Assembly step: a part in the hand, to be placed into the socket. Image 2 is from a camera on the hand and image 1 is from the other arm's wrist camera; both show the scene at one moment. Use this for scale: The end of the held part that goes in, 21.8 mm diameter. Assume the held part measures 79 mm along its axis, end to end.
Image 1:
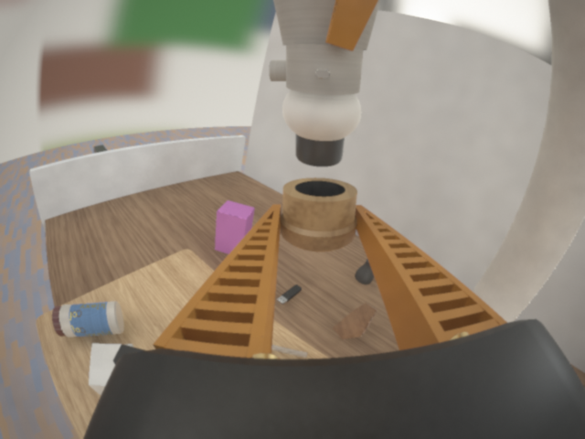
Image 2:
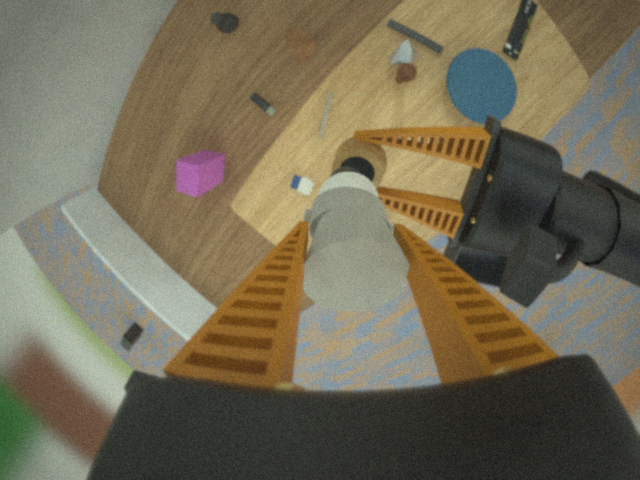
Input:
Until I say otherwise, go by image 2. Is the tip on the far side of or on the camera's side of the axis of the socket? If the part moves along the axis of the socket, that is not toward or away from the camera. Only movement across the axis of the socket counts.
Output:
far side

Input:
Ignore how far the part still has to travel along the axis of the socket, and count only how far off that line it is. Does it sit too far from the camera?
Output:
Yes.

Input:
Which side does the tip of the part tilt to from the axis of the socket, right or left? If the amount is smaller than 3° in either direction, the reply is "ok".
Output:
left

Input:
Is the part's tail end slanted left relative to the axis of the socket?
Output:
no
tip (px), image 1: [318, 156]
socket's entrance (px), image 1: [320, 187]
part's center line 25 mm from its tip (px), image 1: [322, 104]
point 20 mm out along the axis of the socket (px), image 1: [321, 145]
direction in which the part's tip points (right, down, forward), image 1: [-0.01, 0.77, 0.64]
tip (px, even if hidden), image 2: [345, 181]
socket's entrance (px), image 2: [357, 172]
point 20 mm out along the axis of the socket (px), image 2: [352, 186]
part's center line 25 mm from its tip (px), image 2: [348, 203]
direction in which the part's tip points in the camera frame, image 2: [0.03, -0.66, 0.75]
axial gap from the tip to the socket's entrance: 13.6 mm
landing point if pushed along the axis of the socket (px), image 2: [349, 172]
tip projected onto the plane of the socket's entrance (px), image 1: [317, 184]

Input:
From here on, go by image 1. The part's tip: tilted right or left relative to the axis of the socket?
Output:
left

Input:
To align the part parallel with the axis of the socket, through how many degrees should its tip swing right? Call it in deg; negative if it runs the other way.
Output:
2
